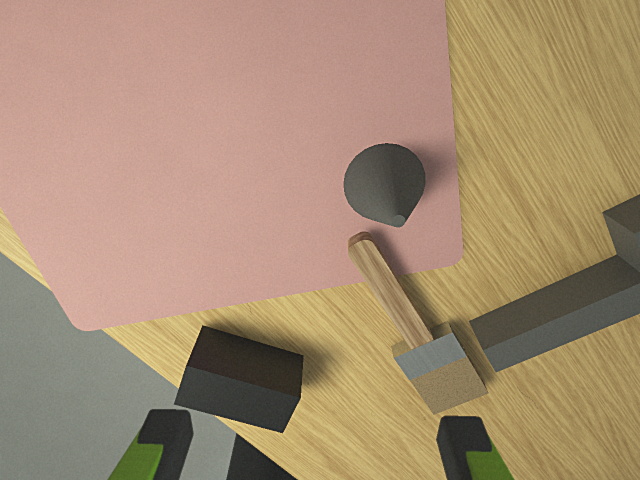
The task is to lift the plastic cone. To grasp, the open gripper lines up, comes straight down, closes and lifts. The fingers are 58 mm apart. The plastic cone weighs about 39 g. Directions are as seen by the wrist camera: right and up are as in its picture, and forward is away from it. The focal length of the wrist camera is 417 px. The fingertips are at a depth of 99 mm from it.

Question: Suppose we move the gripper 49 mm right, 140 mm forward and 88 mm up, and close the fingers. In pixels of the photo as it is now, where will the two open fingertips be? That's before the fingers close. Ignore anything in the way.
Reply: (352, 160) and (453, 163)

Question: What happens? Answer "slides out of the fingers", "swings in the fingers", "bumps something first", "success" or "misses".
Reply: slides out of the fingers

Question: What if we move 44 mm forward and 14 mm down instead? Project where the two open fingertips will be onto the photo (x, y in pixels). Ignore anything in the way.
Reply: (232, 405) and (401, 409)

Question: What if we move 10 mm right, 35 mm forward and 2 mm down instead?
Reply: (257, 382) and (438, 386)

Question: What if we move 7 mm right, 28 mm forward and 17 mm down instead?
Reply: (244, 437) and (435, 441)

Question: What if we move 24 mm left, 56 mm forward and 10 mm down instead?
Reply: (172, 384) and (329, 388)
